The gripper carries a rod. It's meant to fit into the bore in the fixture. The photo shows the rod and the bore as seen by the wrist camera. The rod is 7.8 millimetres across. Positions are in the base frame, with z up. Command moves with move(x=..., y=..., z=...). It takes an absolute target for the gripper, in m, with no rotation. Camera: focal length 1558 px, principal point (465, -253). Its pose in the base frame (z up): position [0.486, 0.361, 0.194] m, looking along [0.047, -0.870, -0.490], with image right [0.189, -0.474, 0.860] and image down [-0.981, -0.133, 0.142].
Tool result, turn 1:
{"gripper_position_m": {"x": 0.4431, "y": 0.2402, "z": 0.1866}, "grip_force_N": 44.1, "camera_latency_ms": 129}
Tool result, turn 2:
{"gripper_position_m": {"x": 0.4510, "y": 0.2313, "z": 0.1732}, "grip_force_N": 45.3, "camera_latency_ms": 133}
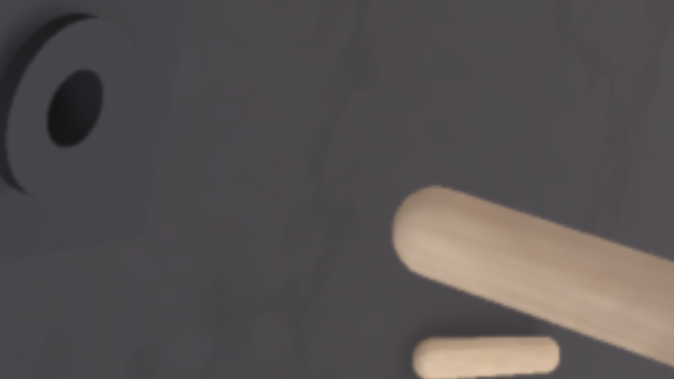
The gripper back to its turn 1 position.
move(x=0.4431, y=0.2402, z=0.1866)

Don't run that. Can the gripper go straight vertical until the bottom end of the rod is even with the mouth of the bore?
move(x=0.4510, y=0.2313, z=0.1334)

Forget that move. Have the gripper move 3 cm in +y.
move(x=0.4510, y=0.2613, z=0.1732)
